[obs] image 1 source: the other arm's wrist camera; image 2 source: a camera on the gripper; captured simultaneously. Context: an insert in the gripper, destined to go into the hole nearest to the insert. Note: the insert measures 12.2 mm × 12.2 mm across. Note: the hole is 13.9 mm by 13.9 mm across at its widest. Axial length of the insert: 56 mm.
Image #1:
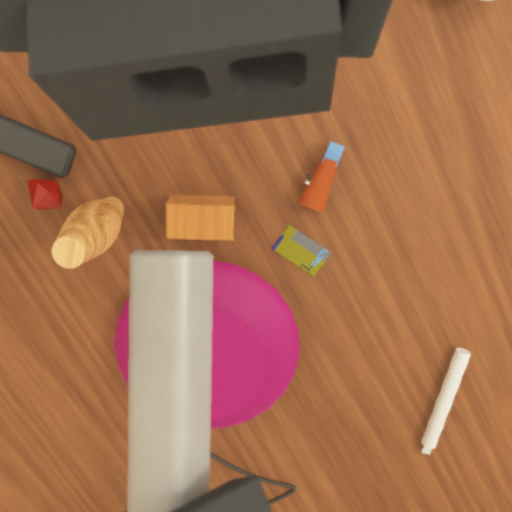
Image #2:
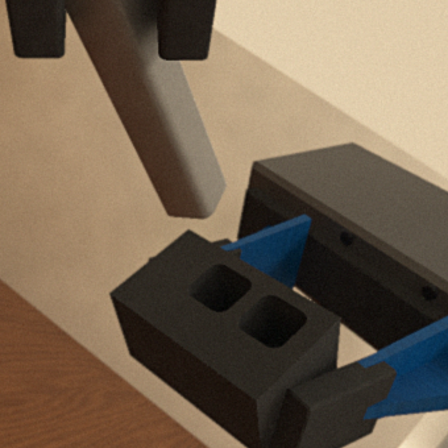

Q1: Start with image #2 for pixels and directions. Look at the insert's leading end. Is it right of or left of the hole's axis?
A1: left
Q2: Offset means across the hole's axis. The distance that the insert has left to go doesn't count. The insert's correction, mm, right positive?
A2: 2.3 mm
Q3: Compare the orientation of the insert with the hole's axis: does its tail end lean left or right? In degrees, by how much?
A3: 11° left
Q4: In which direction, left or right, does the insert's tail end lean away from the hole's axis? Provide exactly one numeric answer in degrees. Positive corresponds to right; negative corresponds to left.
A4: -11
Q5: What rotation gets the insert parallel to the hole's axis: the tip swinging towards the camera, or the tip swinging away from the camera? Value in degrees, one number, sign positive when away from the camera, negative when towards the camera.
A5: -1
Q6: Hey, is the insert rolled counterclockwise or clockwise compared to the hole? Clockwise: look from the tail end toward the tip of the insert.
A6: counterclockwise
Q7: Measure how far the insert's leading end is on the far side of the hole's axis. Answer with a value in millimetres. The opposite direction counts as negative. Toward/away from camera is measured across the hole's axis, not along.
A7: 0.5
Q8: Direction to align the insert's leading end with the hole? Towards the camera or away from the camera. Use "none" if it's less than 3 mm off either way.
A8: none
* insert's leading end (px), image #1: [172, 251]
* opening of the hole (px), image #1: [170, 87]
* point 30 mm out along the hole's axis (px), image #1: [181, 247]
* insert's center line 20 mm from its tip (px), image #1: [170, 361]
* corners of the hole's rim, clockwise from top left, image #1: [123, 75], [201, 64], [213, 98], [143, 108]
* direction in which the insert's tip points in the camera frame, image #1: [0.02, -1.00, -0.04]
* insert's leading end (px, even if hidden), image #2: [197, 200]
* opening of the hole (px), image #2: [219, 287]
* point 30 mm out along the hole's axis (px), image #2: [207, 201]
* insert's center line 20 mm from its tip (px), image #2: [168, 133]
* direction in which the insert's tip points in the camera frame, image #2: [0.36, 0.57, 0.74]
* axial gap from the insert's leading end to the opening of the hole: 30.2 mm
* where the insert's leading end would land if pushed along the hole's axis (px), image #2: [210, 287]
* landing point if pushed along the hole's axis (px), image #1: [162, 92]
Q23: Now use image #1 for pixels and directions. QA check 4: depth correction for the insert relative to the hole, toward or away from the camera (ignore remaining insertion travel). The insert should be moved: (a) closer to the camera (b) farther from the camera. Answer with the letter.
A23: a
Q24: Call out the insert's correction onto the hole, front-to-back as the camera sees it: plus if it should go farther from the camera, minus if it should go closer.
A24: -1.7 mm
